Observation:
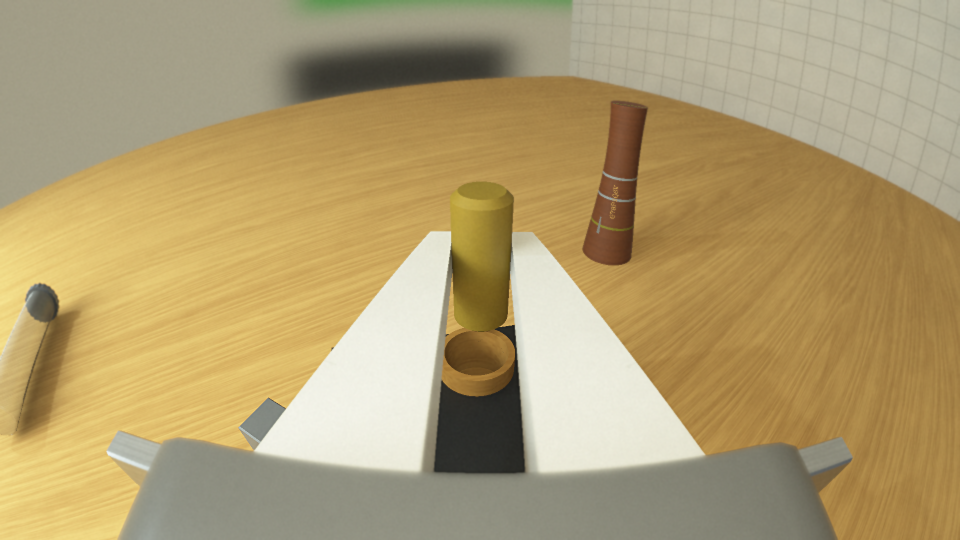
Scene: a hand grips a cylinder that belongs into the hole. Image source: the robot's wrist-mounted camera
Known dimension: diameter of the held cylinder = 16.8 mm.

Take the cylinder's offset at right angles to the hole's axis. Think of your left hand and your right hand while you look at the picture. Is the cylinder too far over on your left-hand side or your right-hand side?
It's too far over on the right-hand side.
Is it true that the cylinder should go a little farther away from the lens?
No
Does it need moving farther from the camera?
No.
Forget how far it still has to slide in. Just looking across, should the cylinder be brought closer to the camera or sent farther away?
closer
